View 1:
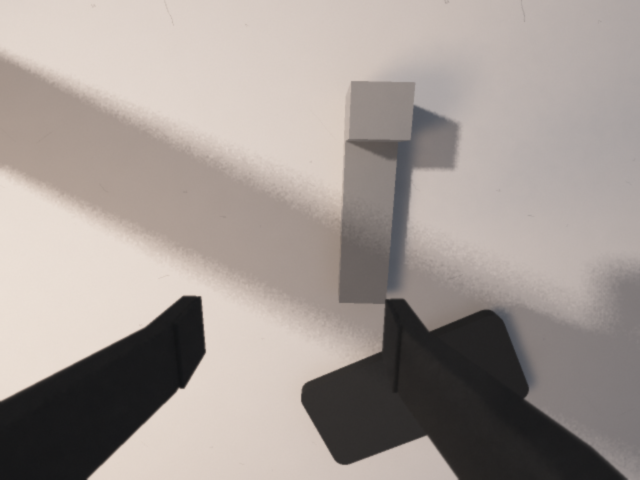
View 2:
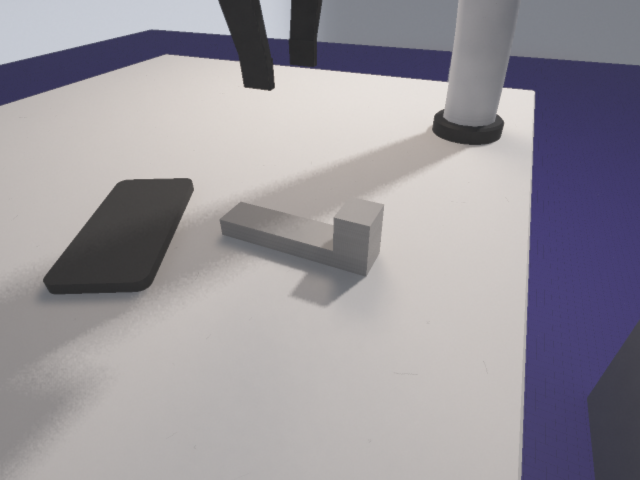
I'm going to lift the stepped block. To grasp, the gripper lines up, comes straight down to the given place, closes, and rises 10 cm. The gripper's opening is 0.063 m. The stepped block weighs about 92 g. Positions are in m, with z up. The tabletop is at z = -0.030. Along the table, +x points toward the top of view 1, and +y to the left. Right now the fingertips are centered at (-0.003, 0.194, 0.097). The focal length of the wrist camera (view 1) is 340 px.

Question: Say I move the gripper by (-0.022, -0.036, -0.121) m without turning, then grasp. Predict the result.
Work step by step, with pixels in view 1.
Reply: Open fingertips: (315, 269) and (404, 271)
Their height above the table: 0.006 m
Way in: clear.
The fingers overlap it by 0.010 m from their tips.
Width at the pads: 0.032 m
Once gripped, the pads press on it head-on.
Weight: about 92 g
Center of mass: (369, 181), 0.063 m horizontally from the middle of where it's gripped
The pads can hold that.
Answer: It's held firmly, and lifts cleanly.

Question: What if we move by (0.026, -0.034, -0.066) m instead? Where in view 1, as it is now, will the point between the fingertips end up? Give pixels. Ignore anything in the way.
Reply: (369, 218)

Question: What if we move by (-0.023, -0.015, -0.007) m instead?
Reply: (333, 372)

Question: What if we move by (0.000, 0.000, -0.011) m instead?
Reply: (296, 311)

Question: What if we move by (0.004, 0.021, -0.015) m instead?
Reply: (243, 297)
